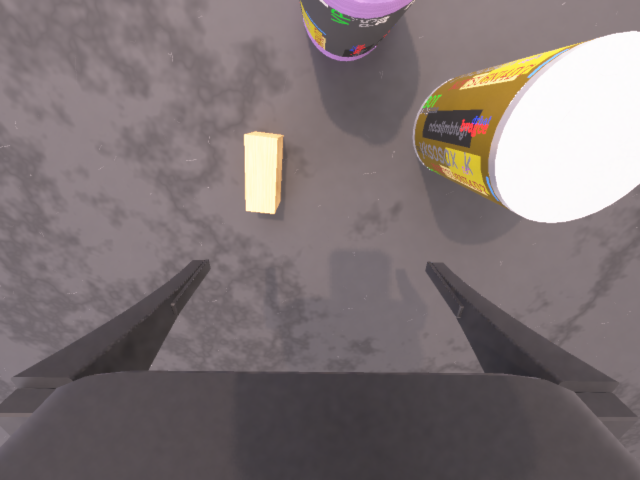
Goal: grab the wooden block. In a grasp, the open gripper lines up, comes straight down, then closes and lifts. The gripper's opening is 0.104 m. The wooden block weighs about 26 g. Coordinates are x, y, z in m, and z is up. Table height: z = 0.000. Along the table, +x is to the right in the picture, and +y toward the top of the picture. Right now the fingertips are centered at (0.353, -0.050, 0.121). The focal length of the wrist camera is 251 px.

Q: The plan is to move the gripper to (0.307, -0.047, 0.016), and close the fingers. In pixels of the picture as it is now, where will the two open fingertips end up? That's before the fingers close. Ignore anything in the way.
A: (203, 194) and (326, 196)

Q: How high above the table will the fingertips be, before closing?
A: 0.016 m

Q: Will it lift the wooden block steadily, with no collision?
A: Yes.

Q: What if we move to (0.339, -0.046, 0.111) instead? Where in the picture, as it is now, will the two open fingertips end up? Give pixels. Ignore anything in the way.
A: (189, 245) and (393, 248)

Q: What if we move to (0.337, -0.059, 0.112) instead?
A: (190, 269) and (387, 270)
